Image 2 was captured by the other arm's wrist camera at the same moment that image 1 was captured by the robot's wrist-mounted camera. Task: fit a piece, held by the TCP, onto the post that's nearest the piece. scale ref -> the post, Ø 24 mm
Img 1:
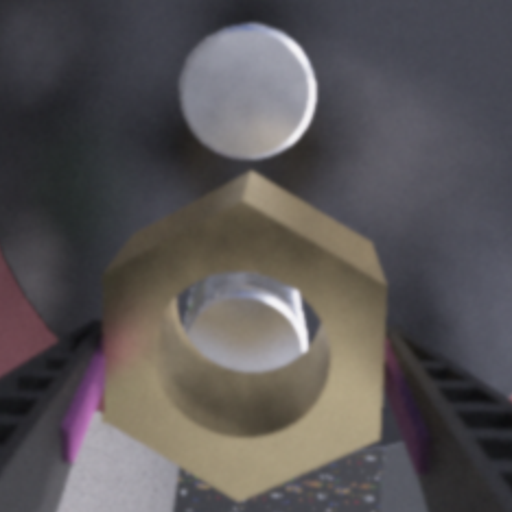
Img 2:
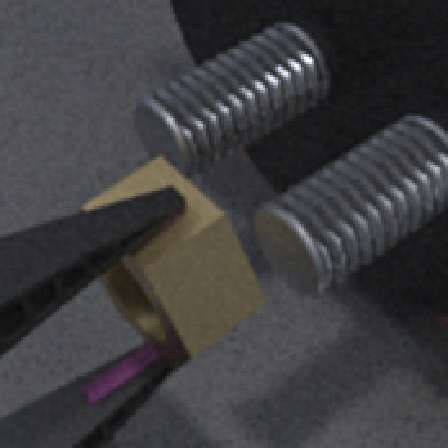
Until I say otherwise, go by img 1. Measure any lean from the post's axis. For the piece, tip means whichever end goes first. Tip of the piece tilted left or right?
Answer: Right
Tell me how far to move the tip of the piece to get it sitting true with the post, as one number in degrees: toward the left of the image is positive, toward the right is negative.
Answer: 3°
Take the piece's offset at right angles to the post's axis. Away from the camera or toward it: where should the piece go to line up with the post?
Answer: Away from it
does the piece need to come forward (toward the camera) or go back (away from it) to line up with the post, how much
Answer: back, 14 mm
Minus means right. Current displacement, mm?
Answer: -1 mm
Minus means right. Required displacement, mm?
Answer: 1 mm
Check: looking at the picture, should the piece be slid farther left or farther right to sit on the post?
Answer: Farther left
